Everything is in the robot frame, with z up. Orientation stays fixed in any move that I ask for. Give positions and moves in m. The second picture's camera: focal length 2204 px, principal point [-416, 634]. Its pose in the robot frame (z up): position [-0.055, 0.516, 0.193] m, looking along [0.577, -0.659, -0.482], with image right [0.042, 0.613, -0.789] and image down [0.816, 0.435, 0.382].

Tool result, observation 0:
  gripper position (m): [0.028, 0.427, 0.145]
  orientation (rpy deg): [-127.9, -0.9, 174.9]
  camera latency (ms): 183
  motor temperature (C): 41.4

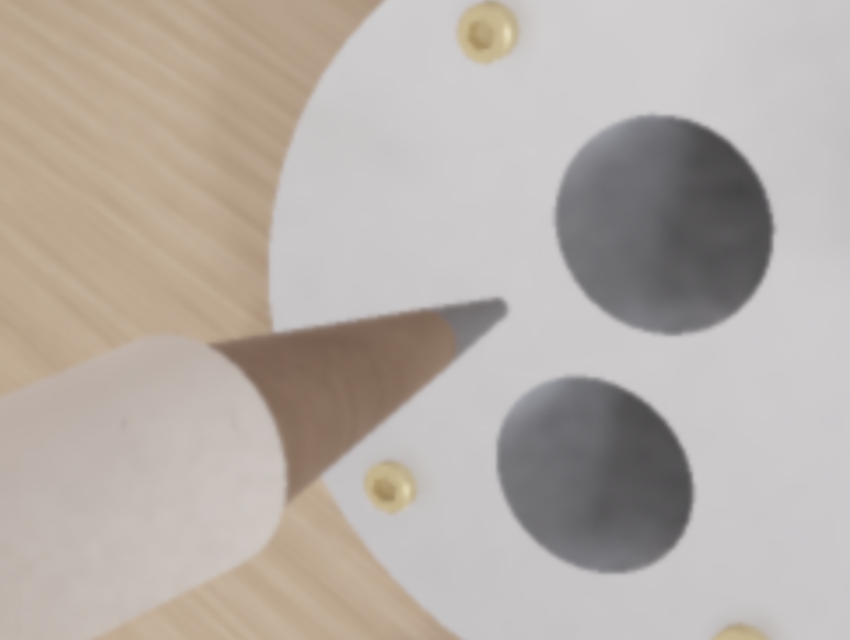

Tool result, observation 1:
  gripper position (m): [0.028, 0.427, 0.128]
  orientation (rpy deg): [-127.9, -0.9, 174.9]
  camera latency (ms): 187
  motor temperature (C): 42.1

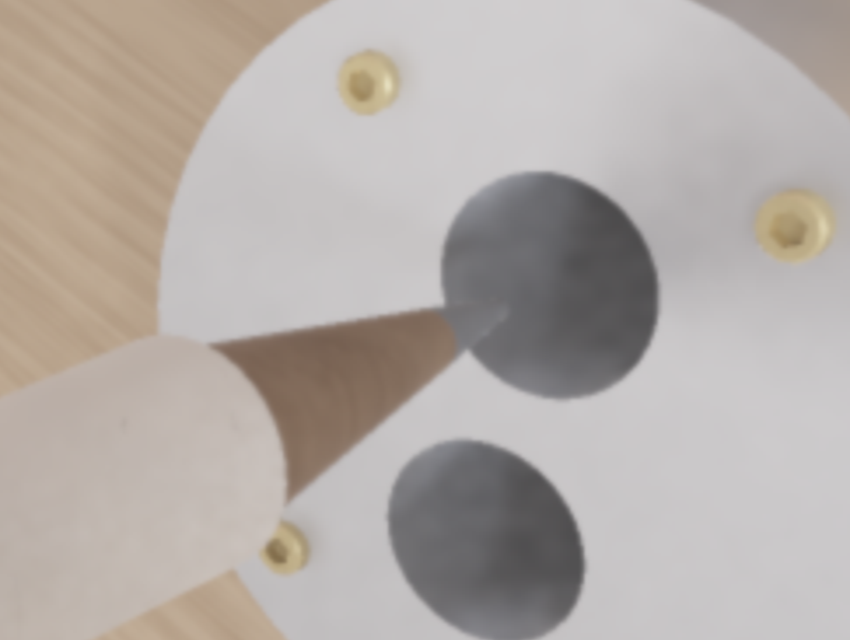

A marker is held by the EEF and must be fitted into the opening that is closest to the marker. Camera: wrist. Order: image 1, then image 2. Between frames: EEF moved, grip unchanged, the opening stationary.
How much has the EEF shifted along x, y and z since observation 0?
[0.000, 0.000, -0.017]

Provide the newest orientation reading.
[-127.9, -0.9, 174.9]

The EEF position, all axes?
[0.028, 0.427, 0.128]

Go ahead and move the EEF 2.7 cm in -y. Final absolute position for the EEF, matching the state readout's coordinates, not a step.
[0.028, 0.400, 0.128]
